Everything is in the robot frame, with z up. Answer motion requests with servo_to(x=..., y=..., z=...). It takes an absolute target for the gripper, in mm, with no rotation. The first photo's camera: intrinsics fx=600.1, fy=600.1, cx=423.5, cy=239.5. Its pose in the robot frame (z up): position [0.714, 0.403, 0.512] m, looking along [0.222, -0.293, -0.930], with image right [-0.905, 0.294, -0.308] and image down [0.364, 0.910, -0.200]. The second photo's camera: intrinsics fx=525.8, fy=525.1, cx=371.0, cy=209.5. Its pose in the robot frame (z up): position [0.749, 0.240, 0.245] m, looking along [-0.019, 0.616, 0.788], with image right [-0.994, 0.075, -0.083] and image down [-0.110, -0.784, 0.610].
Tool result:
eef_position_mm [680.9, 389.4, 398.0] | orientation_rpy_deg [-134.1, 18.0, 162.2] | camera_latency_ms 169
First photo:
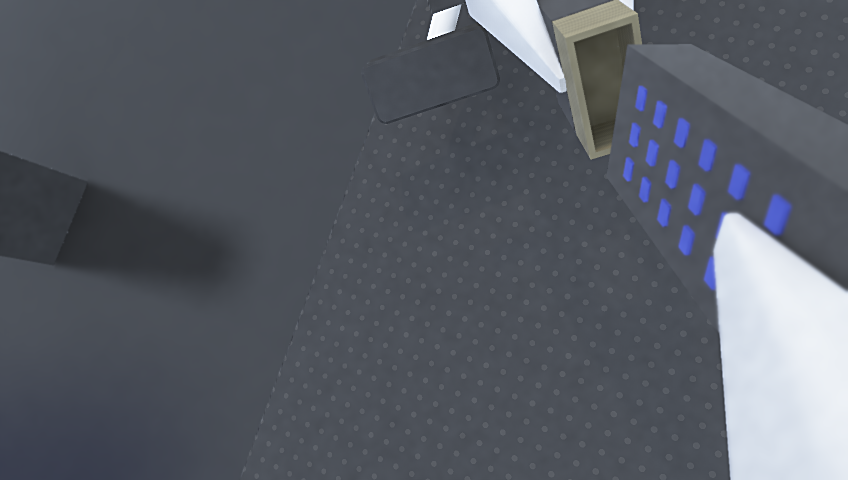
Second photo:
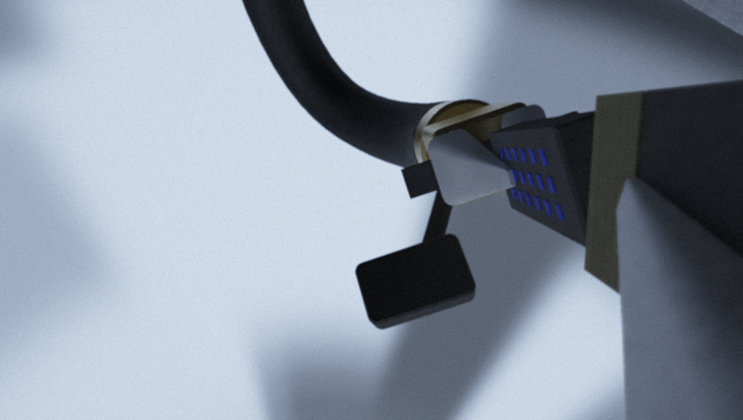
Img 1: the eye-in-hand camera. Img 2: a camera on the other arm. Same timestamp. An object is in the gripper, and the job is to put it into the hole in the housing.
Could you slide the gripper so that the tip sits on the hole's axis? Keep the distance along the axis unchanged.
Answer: servo_to(x=683.4, y=390.3, z=397.1)
